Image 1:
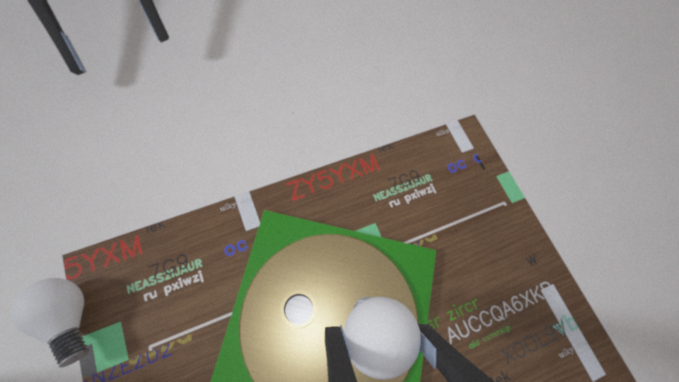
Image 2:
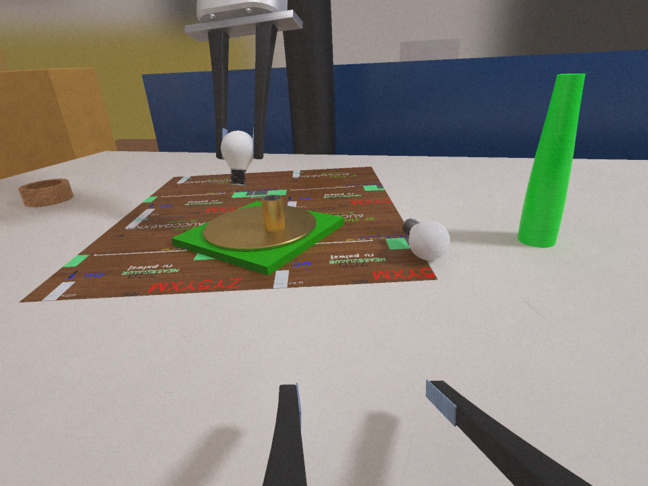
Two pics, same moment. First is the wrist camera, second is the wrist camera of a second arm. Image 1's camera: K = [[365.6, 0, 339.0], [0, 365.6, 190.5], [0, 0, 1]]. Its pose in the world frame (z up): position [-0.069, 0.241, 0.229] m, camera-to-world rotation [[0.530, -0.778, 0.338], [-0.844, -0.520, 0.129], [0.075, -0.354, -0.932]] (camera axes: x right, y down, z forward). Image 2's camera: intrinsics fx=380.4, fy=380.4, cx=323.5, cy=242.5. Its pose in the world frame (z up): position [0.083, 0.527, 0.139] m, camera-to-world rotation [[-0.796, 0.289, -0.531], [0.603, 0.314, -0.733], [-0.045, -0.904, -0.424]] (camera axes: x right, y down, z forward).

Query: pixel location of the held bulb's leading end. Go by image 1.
x=366, y=310
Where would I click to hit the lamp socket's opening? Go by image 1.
x=298, y=308
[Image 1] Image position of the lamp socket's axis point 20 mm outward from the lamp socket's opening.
x=297, y=306
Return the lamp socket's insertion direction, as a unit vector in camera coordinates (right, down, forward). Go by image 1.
[-0.08, 0.35, 0.93]
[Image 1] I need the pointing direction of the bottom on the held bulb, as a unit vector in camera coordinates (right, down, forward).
[-0.11, 0.01, 0.99]
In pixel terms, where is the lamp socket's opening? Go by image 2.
x=271, y=197
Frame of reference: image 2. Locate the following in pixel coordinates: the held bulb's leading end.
x=238, y=185
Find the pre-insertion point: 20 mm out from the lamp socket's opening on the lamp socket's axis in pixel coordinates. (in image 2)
x=269, y=174
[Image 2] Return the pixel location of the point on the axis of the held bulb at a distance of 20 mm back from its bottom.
x=238, y=162
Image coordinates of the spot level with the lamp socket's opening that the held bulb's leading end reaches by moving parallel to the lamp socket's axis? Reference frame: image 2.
x=239, y=194
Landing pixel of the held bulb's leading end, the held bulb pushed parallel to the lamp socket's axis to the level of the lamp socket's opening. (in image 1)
x=364, y=311
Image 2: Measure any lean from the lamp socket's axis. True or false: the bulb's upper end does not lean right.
false
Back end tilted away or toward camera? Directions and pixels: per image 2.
away
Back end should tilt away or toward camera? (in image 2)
toward
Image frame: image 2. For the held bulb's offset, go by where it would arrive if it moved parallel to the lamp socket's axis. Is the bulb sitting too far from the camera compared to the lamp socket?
Yes
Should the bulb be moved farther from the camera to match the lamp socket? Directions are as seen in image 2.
No
